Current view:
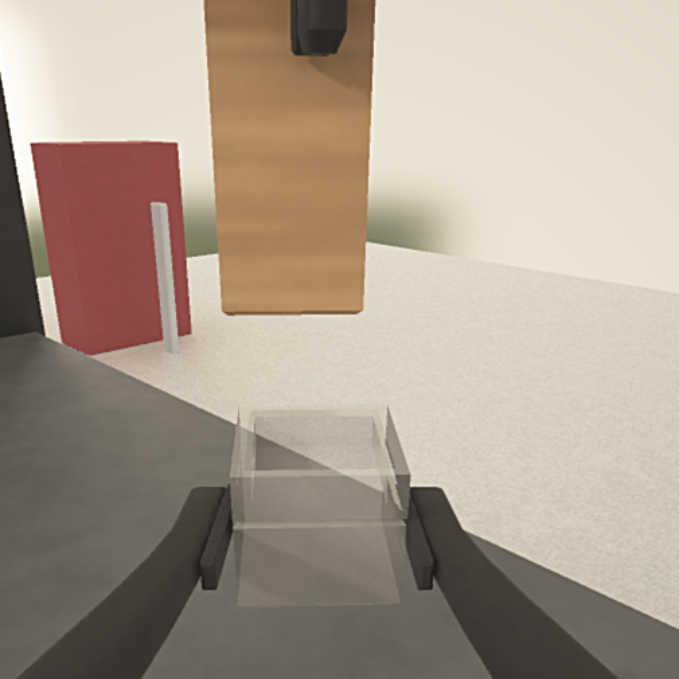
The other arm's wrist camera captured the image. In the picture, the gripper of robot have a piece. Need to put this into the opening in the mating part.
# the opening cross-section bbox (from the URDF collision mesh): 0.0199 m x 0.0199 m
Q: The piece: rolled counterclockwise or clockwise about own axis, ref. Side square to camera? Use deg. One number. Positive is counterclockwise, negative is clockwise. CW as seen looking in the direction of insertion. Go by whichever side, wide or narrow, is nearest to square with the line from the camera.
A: 2
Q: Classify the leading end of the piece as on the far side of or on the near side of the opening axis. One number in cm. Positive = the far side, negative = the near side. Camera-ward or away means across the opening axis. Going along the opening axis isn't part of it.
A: 0.04
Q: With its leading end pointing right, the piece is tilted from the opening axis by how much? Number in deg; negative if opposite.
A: 0
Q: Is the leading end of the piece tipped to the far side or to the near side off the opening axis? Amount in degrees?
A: 0 degrees
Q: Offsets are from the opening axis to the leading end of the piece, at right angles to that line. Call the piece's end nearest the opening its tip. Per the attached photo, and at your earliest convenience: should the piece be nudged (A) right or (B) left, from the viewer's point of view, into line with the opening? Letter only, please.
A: A
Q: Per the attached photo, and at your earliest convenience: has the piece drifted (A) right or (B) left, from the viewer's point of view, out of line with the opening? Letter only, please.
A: B
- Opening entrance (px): (316, 437)
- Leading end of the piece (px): (290, 298)
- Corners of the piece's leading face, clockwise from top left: (233, 284), (344, 283), (357, 314), (228, 315)
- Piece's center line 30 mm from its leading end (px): (288, 49)
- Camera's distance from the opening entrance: 11.1 cm
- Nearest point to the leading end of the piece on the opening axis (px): (318, 299)
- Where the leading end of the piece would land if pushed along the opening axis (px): (292, 435)
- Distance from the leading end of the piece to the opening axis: 0.39 cm
